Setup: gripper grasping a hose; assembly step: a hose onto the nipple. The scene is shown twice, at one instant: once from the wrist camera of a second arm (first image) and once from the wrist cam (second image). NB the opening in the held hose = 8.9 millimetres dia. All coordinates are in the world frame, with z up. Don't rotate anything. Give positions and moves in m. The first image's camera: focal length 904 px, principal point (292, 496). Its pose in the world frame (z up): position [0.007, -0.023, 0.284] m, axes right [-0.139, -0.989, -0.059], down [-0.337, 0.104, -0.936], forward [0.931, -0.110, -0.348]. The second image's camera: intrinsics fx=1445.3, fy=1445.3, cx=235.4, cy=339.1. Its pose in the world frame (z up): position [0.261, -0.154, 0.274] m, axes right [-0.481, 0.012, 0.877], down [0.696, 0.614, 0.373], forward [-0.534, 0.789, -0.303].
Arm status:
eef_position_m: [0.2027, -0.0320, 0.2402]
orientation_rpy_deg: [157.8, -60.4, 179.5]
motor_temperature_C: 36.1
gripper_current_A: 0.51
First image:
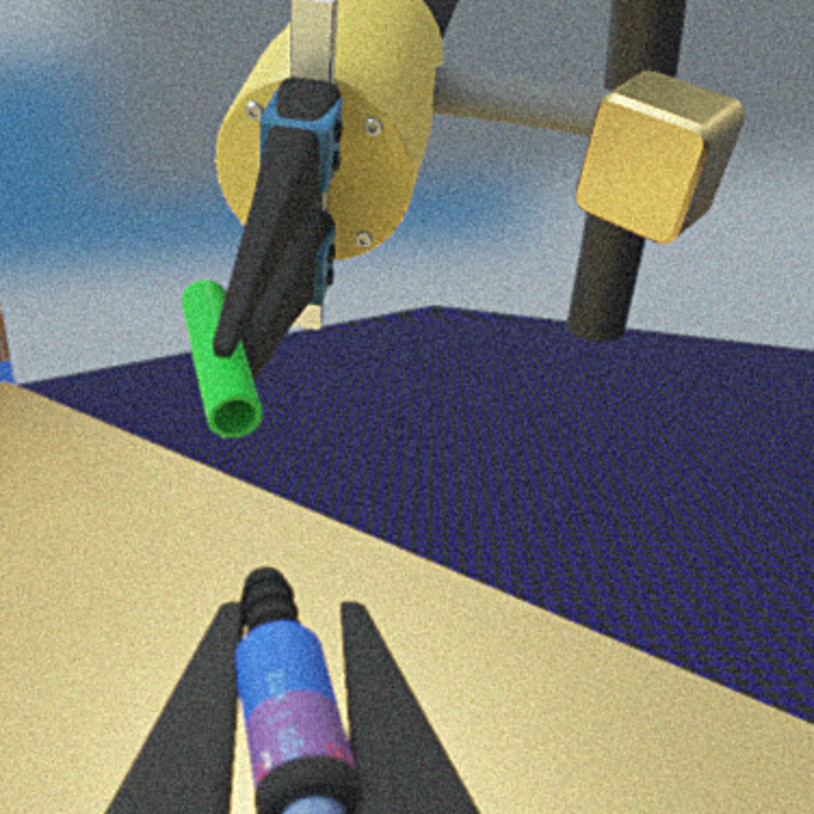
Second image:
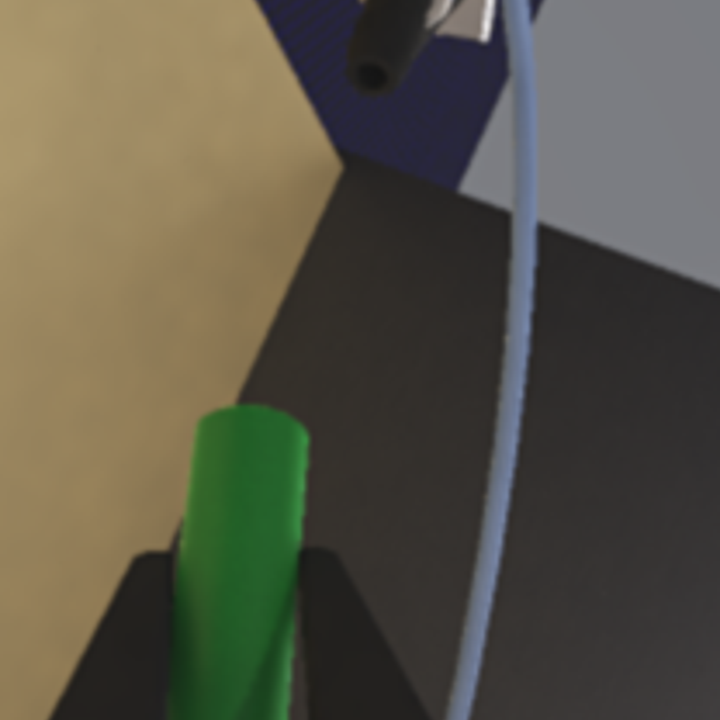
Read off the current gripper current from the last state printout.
0.51 A
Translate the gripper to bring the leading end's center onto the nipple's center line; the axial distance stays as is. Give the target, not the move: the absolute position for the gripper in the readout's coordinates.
[0.2030, -0.0312, 0.2385]
